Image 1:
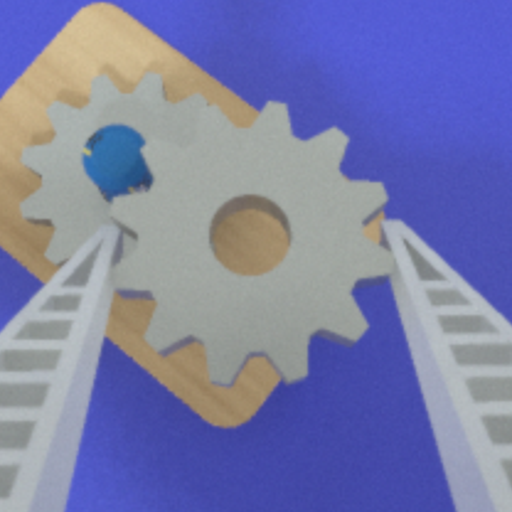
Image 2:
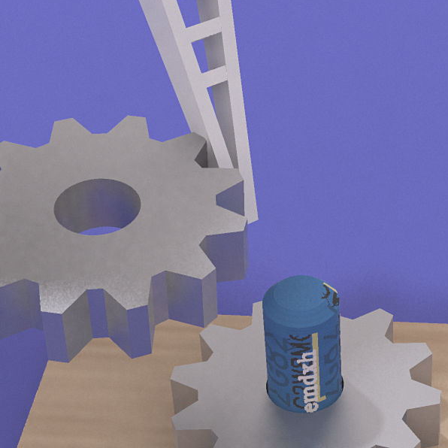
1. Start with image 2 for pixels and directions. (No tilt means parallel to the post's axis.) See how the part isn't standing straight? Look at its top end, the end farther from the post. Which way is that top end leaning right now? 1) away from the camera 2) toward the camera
2
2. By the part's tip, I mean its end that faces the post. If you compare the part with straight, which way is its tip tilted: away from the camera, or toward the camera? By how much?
Away from the camera, 4 degrees
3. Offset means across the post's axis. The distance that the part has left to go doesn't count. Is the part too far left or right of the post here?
left
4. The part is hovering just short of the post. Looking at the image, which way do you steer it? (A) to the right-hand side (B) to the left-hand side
A
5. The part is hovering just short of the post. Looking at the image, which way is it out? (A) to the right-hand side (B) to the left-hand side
B
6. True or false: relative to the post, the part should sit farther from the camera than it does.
False
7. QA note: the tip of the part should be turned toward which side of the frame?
Right
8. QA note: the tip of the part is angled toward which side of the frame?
Left
